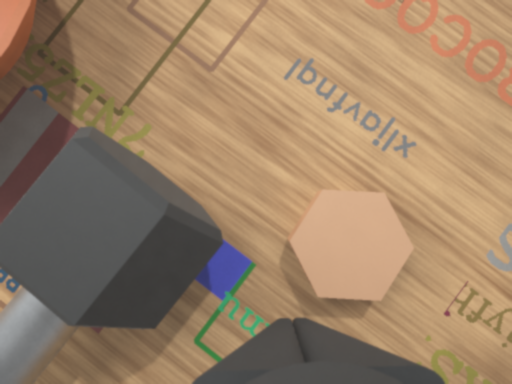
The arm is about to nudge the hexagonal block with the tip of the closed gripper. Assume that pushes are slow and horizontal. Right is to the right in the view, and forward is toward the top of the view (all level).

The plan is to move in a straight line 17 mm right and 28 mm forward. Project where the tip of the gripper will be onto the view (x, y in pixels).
(333, 267)

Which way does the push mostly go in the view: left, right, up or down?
up

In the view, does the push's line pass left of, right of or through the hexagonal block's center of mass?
Through it

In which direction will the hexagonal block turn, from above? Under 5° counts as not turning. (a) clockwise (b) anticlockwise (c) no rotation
c
